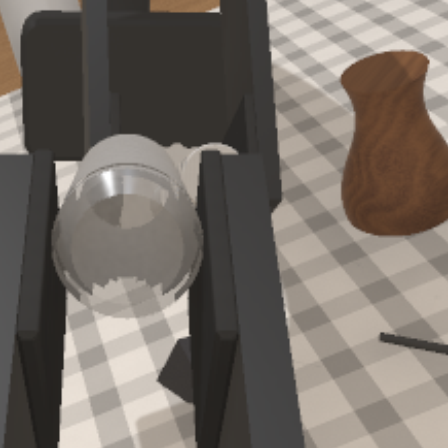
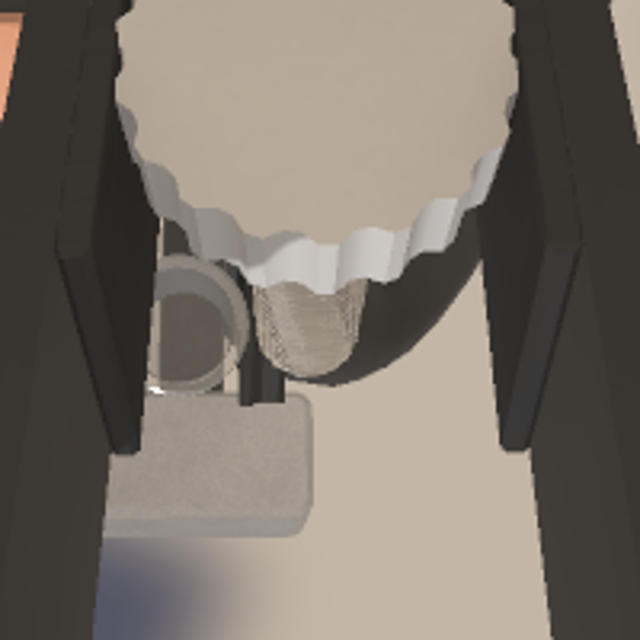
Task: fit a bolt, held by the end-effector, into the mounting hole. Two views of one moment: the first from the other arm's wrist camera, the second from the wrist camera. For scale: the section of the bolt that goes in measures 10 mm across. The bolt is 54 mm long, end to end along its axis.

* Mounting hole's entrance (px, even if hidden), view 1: (127, 186)
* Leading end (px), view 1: (215, 177)
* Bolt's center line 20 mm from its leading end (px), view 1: (194, 191)
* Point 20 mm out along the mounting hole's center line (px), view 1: (127, 168)
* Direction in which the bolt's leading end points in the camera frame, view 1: [0.07, 0.03, -1.00]
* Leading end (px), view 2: (307, 328)
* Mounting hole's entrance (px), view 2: (178, 324)
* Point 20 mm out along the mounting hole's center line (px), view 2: (174, 311)
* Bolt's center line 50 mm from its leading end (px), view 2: (317, 83)
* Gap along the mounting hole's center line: 5.2 mm
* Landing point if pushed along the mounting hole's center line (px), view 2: (303, 331)
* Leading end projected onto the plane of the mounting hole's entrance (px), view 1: (219, 182)

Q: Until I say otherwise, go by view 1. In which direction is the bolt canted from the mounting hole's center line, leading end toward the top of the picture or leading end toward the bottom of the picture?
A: Up

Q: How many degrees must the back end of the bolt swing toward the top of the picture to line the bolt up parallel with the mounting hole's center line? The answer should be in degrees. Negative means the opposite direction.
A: +14

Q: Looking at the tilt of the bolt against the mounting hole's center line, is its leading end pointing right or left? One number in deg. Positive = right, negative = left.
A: +4

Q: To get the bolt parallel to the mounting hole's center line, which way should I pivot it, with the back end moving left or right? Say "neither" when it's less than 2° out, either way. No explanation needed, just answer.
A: Right

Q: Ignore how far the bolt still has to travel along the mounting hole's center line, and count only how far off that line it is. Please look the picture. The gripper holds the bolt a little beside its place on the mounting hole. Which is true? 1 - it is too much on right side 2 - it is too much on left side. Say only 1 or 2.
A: 1

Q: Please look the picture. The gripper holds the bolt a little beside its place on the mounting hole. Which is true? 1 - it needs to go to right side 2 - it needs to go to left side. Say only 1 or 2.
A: 2

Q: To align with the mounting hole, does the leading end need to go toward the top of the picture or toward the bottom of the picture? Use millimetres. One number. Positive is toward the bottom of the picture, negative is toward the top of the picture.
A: +0.6

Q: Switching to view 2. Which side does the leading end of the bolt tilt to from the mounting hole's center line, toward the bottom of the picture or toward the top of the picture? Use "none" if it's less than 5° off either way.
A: Down

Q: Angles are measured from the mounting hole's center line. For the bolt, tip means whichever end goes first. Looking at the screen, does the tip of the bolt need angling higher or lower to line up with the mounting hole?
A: Higher
